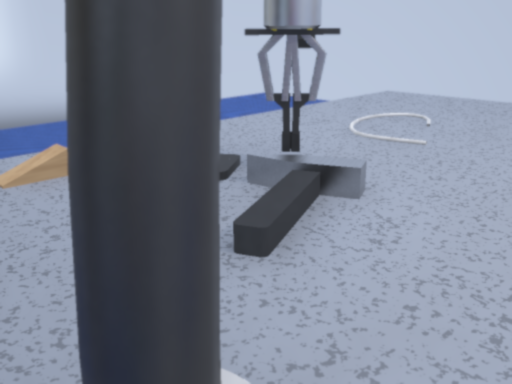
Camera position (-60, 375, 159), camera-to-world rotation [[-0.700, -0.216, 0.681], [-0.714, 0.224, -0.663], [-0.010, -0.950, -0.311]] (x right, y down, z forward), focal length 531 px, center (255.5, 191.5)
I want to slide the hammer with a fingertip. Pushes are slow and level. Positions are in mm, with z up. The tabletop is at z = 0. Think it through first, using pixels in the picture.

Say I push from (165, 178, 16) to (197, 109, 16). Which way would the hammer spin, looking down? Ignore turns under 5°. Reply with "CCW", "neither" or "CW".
Center of mass: (312, 176)
Path: (230, 261) to (271, 219)
Looking along the push, its line passes 2 mm right of the center of mass.
That leaves almost no lever to turn it.
Answer: neither
